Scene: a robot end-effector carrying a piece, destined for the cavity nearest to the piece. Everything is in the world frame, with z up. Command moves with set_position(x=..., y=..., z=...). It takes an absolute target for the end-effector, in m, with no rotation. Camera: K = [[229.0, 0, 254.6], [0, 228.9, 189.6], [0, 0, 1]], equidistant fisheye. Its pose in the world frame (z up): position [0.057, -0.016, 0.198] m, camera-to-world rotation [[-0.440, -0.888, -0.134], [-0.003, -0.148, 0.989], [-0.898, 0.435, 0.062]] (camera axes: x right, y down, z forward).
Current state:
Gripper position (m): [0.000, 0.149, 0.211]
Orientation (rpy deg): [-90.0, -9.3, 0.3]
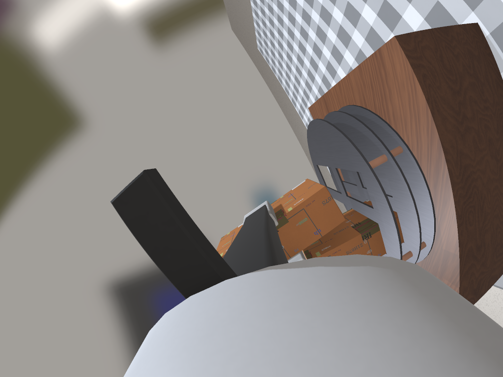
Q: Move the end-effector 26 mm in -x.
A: set_position(x=-0.026, y=0.149, z=0.211)
